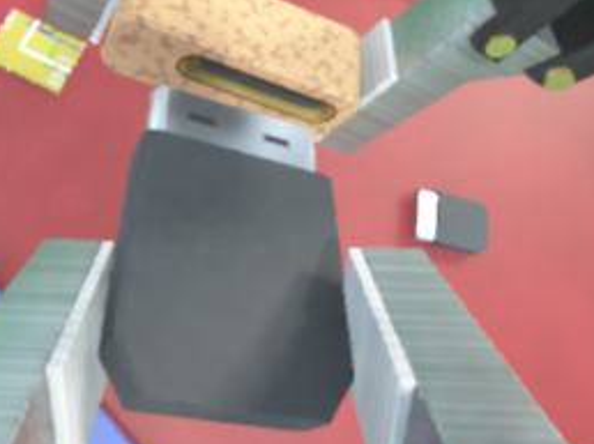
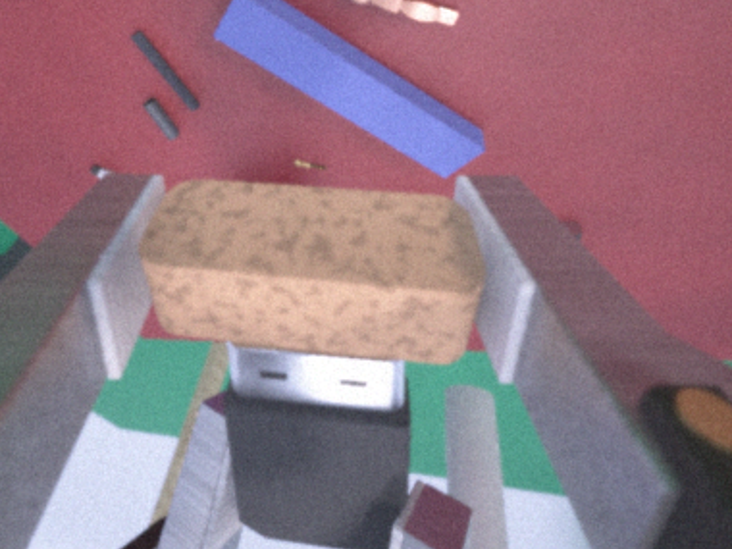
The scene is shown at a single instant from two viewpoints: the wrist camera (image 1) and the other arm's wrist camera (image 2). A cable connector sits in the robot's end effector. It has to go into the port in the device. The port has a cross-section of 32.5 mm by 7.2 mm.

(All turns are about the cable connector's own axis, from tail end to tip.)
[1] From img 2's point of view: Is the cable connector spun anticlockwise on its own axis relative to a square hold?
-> Yes
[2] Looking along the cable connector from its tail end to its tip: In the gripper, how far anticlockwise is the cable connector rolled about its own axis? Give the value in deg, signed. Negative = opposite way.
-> -23
